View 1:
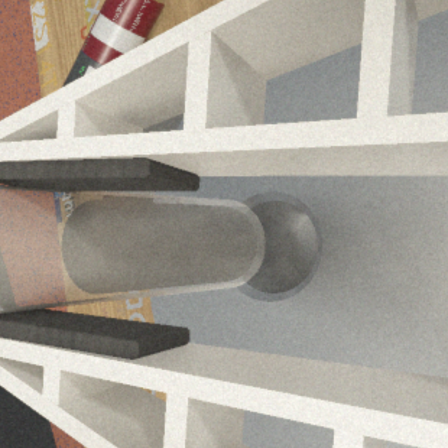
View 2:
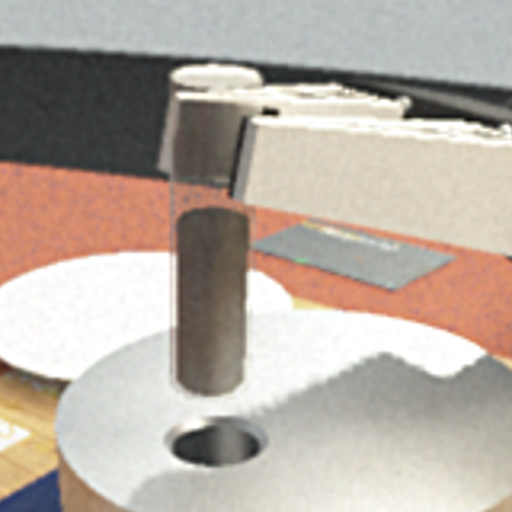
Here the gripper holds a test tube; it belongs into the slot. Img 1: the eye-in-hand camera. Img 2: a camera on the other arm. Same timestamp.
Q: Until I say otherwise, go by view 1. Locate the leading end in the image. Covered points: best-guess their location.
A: (227, 244)
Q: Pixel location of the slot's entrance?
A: (267, 246)
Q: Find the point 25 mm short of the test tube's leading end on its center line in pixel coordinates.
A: (150, 245)
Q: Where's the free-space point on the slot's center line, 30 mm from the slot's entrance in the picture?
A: (187, 241)
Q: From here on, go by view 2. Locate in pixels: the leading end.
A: (210, 384)
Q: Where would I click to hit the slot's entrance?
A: (215, 440)
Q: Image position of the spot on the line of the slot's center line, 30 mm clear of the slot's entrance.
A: (213, 320)
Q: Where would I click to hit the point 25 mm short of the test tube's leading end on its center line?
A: (212, 282)
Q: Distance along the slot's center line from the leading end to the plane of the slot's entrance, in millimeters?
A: 14.5 mm
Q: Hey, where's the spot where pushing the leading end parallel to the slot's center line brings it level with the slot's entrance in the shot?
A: (211, 441)
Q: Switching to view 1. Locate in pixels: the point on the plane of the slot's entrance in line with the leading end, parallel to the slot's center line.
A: (263, 246)
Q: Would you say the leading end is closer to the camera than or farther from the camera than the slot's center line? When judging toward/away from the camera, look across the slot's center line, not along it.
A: Farther
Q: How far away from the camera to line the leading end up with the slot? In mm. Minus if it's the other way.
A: -1.1
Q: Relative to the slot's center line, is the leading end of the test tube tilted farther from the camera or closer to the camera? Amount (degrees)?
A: 0°
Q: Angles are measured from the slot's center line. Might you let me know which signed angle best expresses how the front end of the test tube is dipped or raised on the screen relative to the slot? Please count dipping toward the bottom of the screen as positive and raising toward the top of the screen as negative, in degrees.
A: -3°
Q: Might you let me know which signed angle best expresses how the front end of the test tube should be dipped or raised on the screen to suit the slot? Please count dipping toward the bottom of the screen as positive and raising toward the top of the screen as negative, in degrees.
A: +3°
